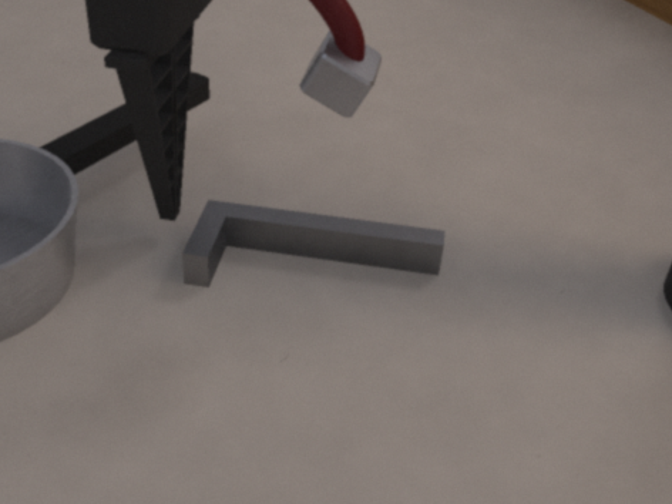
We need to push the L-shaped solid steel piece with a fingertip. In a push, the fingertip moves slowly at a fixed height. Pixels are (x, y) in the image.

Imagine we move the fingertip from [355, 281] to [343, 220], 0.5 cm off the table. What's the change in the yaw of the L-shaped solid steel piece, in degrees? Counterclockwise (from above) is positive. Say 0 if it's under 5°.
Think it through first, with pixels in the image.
In the image, it goes mostly up.
The center of mass is at [296, 239]. Projected to the push's height, it's at [295, 247].
The push's line passes right of the center of mass.
Pushing up, right of the center of mass, turns it counterclockwise.
Answer: 34
